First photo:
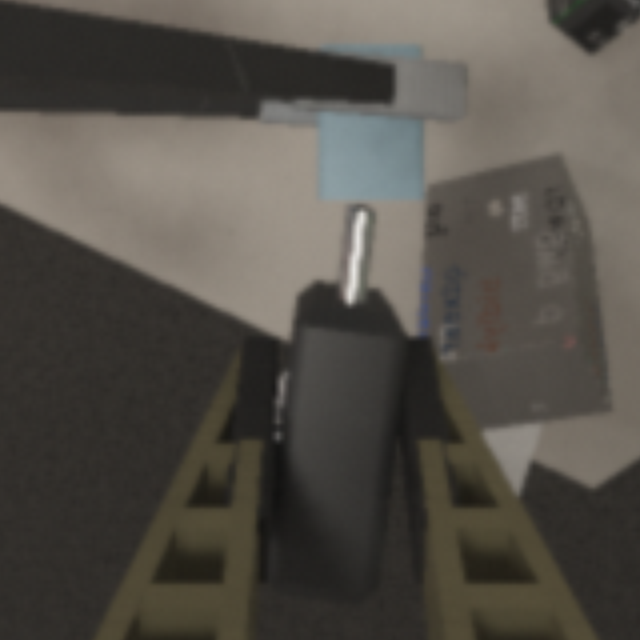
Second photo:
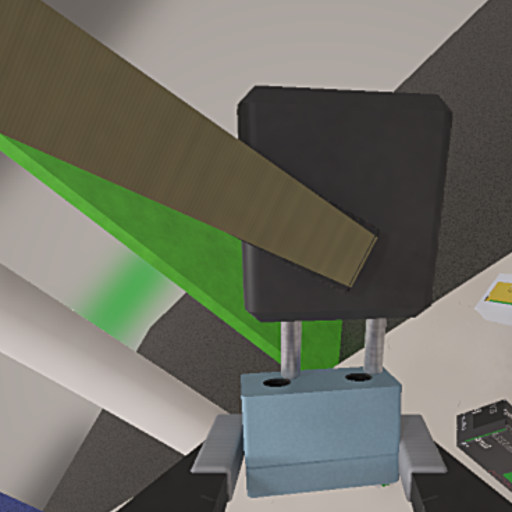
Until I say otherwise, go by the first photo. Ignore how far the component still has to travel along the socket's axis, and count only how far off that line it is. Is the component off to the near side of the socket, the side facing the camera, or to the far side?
far
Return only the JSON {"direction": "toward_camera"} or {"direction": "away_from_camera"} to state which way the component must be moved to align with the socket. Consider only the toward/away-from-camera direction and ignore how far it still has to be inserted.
{"direction": "toward_camera"}
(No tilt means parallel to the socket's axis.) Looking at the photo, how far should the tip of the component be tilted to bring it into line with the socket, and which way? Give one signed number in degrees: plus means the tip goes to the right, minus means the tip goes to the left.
-7.4°
